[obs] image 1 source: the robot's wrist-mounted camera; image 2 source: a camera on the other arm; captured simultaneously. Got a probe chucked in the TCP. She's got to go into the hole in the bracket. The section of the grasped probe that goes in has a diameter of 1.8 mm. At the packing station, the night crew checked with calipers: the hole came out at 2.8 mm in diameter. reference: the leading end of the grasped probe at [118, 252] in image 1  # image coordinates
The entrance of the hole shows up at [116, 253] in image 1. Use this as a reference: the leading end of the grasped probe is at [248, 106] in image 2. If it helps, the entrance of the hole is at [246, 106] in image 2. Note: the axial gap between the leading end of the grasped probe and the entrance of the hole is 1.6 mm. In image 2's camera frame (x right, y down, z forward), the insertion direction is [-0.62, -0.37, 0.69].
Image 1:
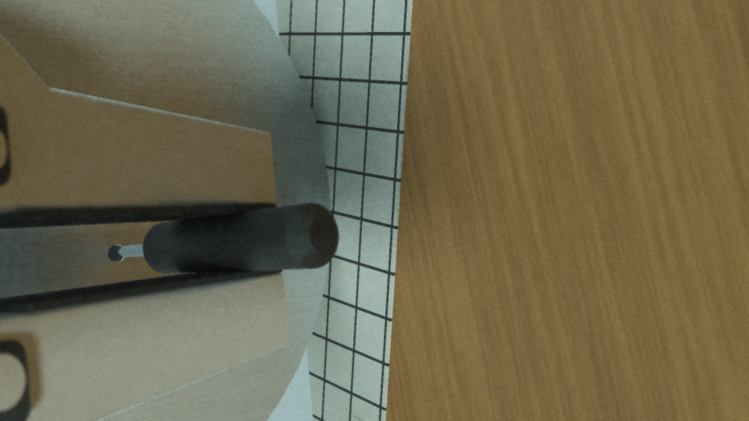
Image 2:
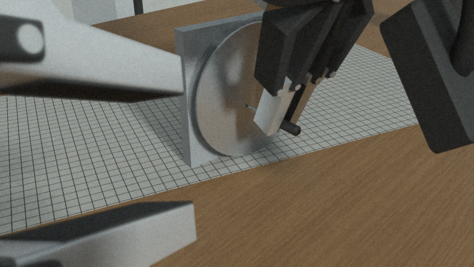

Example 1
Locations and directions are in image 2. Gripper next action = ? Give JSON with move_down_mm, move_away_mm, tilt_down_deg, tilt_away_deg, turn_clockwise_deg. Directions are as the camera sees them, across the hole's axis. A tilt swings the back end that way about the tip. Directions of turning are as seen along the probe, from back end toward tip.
{"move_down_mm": 0.4, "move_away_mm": 0.1, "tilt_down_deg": 0, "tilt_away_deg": 0, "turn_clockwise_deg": 0}
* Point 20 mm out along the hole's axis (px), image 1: [174, 248]
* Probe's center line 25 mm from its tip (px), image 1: [192, 245]
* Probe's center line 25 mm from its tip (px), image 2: [269, 117]
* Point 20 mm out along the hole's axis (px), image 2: [263, 114]
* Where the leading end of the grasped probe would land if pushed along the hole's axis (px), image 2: [246, 105]
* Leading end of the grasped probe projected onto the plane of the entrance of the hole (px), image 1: [113, 252]
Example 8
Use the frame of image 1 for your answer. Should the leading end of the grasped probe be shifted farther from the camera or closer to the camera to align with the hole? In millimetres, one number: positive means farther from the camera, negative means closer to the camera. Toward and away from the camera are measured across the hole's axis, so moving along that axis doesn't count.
0.4
